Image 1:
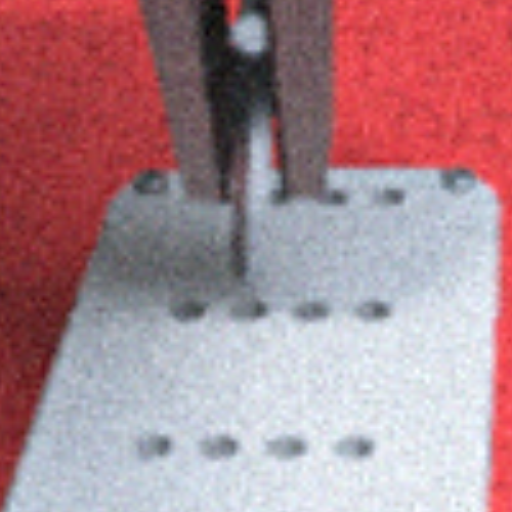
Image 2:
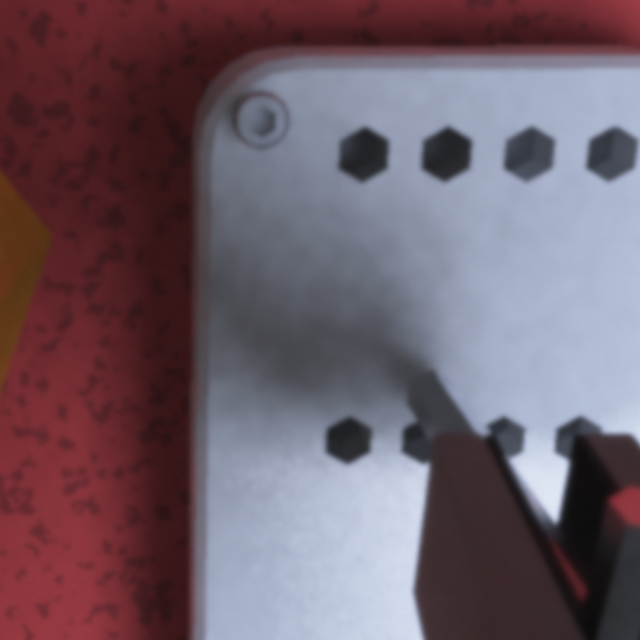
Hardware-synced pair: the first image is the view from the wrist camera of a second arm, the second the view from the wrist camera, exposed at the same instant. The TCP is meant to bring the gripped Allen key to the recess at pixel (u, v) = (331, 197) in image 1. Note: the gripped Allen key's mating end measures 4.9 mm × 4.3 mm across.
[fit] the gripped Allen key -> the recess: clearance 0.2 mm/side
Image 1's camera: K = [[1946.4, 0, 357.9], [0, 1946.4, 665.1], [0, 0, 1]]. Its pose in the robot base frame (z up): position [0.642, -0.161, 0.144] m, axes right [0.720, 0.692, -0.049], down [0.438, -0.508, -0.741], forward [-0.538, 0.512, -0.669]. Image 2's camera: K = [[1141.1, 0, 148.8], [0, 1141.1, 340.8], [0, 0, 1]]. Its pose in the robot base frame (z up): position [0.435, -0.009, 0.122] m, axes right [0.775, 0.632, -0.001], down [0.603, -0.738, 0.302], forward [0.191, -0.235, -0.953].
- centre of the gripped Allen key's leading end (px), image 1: (248, 271)
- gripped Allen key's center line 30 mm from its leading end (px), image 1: (254, 69)
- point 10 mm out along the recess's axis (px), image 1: (326, 128)
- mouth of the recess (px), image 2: (529, 154)
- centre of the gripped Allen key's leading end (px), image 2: (428, 390)
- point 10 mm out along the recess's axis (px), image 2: (567, 171)
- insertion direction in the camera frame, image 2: [0.00, -0.30, 0.95]
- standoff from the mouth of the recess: 2.0 mm
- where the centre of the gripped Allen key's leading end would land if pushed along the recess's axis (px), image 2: (423, 383)
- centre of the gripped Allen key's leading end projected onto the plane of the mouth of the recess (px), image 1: (250, 285)

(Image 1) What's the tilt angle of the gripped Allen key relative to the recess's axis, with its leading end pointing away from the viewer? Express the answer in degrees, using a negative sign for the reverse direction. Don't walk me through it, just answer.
12

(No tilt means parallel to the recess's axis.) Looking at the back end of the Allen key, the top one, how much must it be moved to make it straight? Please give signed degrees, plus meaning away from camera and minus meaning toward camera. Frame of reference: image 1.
+12°

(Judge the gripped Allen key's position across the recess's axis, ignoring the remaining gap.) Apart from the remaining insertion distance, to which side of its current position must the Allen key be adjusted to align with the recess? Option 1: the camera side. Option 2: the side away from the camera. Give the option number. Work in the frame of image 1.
2

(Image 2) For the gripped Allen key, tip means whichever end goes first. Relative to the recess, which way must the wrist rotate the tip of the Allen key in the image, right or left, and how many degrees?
Right, 7 degrees
